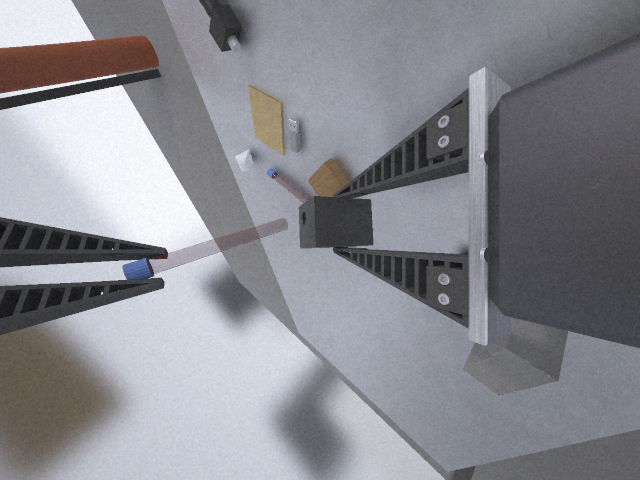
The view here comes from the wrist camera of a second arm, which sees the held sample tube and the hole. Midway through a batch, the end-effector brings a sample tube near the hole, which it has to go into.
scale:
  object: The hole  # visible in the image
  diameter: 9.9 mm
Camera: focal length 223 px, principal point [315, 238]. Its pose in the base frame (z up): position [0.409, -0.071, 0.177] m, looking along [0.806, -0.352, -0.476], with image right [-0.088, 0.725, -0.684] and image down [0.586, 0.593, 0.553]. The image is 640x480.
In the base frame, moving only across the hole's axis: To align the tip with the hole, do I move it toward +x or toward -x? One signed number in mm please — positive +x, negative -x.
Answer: -7

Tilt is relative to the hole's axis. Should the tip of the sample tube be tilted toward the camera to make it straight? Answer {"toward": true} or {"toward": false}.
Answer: {"toward": true}

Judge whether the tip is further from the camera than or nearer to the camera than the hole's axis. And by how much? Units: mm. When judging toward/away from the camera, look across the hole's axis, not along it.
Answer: Hard to tell from this view: somewhere between 0 mm and 11 mm further. I'd look again from closer, or from another side.

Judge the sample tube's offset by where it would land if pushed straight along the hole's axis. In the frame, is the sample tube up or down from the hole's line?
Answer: It's down from the line in the frame.

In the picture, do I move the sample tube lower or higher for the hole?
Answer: Move it higher in the picture.

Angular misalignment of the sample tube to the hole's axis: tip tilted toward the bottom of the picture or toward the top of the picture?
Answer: Up

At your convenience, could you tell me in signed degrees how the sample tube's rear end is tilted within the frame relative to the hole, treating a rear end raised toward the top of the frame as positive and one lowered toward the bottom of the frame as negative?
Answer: -17°

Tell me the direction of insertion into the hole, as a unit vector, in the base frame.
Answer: [0.20, 0.54, -0.82]

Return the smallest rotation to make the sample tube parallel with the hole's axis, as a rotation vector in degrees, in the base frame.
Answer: [19, -6, 1]
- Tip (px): [285, 223]
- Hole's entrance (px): [303, 218]
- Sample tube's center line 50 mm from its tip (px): [218, 244]
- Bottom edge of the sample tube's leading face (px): [287, 228]
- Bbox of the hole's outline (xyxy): [301, 211, 305, 224]
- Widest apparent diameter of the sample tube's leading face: 11 px
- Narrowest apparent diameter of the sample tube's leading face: 4 px
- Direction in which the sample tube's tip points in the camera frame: [0.83, -0.32, 0.46]
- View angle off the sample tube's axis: 68 deg
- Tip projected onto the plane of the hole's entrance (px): [301, 223]
